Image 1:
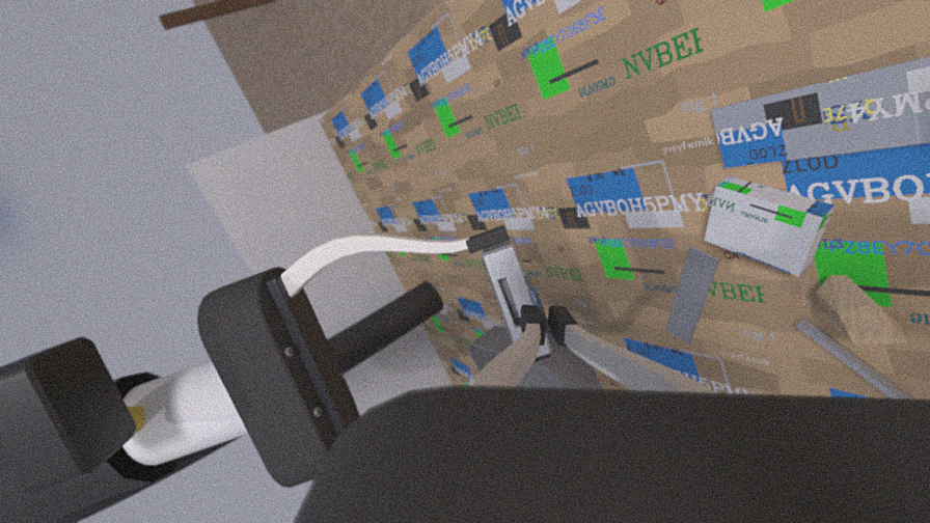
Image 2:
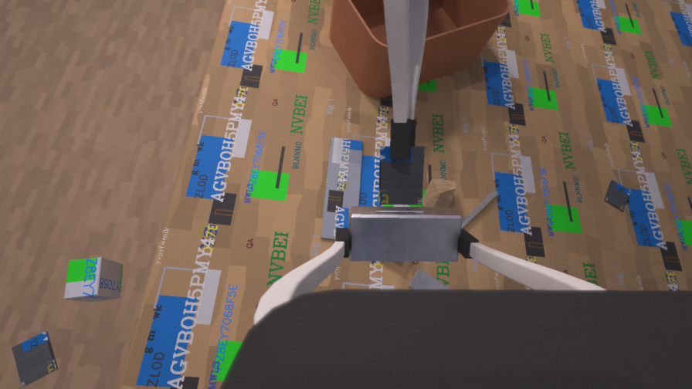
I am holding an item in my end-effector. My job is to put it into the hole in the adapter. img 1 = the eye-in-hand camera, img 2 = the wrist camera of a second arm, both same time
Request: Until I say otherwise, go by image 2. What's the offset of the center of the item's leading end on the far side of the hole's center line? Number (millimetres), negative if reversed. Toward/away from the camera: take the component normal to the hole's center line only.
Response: 10.8
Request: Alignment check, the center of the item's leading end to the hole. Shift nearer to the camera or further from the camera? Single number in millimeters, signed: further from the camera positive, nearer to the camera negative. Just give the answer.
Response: -10.8
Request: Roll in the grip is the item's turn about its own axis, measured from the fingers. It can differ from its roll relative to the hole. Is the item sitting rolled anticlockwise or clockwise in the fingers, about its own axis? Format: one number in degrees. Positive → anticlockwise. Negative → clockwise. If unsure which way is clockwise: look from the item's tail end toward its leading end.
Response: 21.1
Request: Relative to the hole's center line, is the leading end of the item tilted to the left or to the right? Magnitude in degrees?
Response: Right, 1.2 degrees
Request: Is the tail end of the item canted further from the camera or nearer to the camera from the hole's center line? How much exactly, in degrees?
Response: Further, 5.2 degrees
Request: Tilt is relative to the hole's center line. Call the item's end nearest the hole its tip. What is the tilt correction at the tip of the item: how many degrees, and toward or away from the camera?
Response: 5.2° away from the camera
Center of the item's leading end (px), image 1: x=532, y=299
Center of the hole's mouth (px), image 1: x=510, y=303
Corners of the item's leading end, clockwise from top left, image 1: x=523, y=277, x=527, y=275, x=542, y=321, x=538, y=323
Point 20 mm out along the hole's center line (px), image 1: x=511, y=317
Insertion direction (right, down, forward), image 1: [0.08, -0.22, 0.97]
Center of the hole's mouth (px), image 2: x=400, y=212
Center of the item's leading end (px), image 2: x=399, y=204
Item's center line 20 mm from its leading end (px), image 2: x=401, y=168
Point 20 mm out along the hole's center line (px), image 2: x=402, y=174
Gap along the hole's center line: 1.1 mm
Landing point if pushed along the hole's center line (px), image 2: x=399, y=206
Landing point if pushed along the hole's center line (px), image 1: x=532, y=298
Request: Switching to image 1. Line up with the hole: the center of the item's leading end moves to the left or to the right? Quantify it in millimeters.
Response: Left, 10.8 mm
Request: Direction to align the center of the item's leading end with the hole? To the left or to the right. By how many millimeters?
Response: Left, 10.8 mm
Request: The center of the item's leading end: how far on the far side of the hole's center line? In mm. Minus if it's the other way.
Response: -0.8
